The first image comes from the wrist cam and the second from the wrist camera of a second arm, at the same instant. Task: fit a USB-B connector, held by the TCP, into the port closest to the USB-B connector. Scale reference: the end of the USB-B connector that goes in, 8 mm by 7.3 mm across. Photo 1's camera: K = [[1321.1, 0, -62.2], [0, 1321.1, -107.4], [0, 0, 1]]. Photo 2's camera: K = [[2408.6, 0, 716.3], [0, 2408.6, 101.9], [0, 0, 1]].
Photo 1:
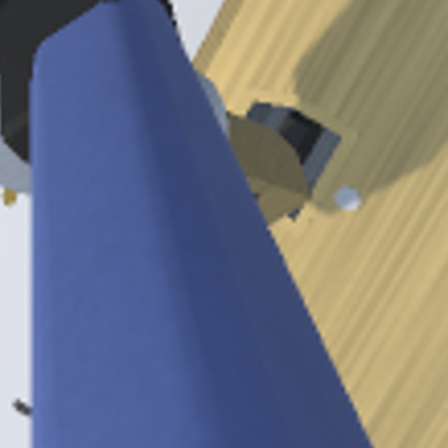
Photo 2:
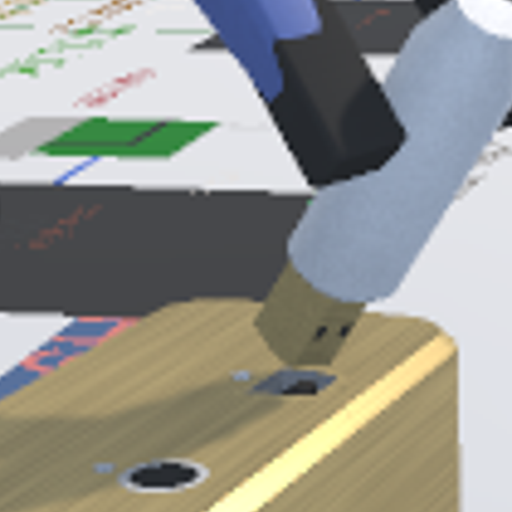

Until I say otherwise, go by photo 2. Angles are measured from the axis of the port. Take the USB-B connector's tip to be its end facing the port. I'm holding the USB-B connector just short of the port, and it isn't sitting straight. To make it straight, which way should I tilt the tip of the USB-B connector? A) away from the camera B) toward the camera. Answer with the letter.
B
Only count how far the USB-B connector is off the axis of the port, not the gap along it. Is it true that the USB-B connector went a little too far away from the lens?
Yes
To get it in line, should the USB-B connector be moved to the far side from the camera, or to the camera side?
To the camera side, 2 mm.
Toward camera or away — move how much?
2 mm toward the camera.
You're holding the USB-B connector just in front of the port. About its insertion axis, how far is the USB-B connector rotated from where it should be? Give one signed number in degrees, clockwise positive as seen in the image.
+28.3°
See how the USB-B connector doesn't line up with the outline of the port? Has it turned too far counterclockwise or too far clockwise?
clockwise
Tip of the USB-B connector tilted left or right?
Left
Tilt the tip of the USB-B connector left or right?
Right
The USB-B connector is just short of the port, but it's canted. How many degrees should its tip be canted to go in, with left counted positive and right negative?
-26.7°
